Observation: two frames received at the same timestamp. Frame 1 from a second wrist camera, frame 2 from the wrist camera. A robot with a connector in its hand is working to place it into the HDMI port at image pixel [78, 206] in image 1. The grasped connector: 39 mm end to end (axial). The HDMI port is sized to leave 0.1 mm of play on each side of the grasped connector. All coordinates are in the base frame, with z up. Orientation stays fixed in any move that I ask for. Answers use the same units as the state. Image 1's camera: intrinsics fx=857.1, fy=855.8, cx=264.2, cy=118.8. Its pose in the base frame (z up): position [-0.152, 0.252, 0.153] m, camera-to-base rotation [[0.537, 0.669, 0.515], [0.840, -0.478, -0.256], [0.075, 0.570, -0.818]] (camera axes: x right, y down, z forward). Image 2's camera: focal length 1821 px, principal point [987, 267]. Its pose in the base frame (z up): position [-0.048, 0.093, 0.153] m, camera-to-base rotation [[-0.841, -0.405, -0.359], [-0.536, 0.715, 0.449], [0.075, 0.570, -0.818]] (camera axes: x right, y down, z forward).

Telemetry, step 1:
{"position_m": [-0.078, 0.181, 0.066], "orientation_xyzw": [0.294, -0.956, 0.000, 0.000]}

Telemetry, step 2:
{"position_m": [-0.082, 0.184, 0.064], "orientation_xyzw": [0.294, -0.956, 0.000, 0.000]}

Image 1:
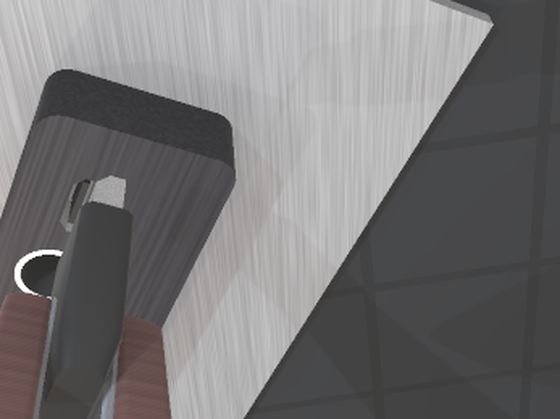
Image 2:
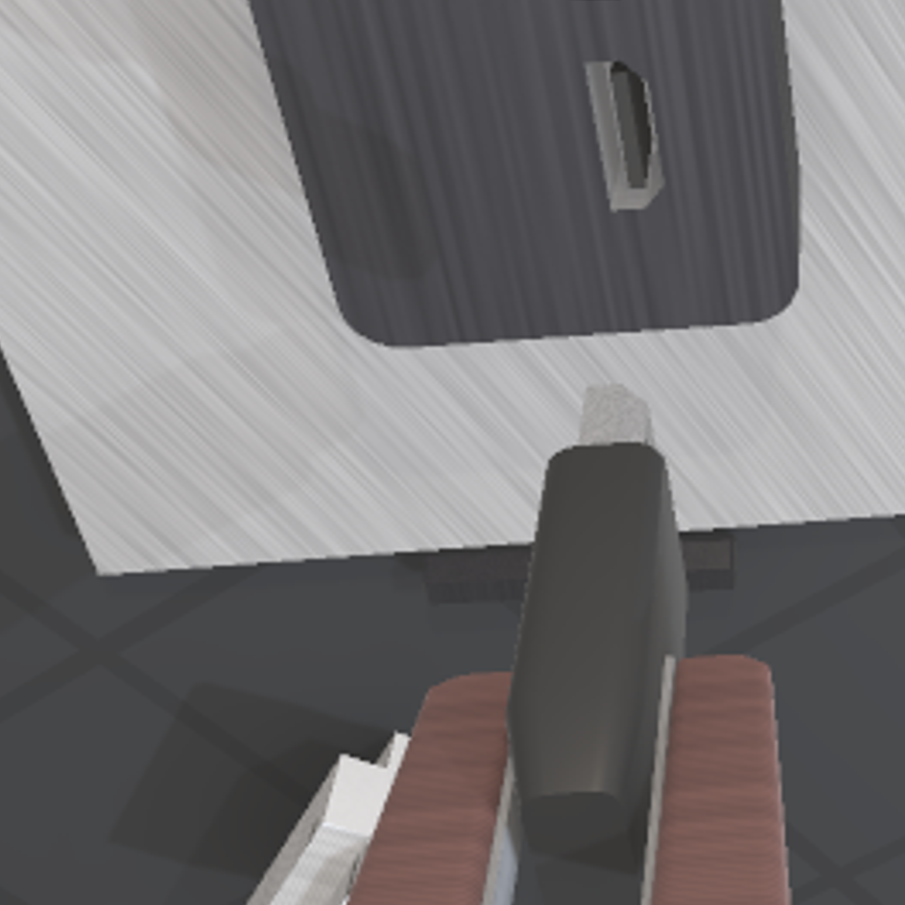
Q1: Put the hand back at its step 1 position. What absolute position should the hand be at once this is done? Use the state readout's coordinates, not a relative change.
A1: [-0.078, 0.181, 0.066]
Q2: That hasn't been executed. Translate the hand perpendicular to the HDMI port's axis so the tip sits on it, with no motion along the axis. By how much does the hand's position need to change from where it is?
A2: [0.009, -0.015, 0.000]
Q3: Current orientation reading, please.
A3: [0.294, -0.956, 0.000, 0.000]
